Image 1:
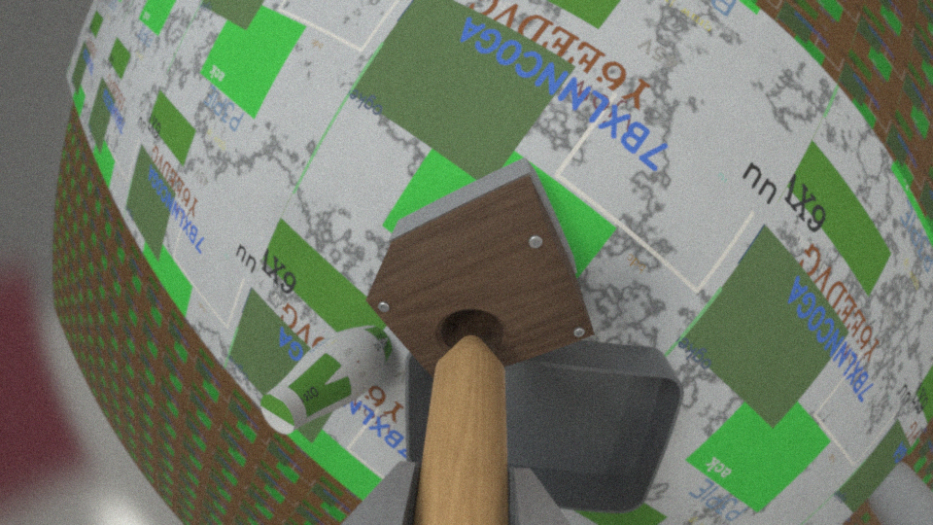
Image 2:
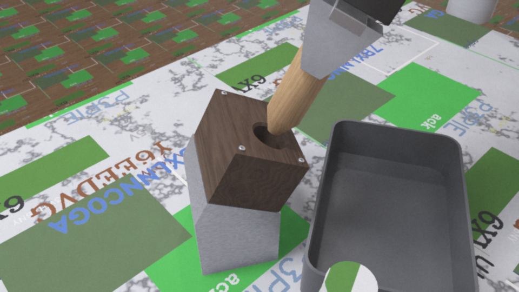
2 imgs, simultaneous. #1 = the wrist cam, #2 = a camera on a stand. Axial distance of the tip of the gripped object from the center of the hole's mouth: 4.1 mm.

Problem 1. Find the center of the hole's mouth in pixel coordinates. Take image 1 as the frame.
(471, 336)
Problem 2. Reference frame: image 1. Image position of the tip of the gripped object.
(471, 344)
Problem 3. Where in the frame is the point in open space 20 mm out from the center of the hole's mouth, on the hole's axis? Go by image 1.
(469, 374)
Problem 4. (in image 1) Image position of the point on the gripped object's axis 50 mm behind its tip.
(465, 457)
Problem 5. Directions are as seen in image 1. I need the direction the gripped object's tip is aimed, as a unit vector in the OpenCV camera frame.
[0.05, -0.53, 0.84]
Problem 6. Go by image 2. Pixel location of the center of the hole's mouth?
(271, 135)
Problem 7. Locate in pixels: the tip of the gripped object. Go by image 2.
(273, 131)
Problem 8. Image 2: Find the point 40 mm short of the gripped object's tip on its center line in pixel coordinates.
(300, 85)
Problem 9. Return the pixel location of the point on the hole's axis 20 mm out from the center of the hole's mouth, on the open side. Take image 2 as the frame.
(283, 113)
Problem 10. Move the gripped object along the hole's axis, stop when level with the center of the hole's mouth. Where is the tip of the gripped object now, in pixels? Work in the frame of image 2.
(271, 135)
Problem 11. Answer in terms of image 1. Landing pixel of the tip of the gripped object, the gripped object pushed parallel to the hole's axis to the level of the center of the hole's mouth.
(471, 336)
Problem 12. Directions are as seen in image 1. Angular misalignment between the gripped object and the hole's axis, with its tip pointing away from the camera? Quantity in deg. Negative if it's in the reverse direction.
0
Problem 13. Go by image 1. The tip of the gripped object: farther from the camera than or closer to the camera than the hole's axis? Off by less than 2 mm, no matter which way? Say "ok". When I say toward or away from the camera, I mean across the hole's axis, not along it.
ok
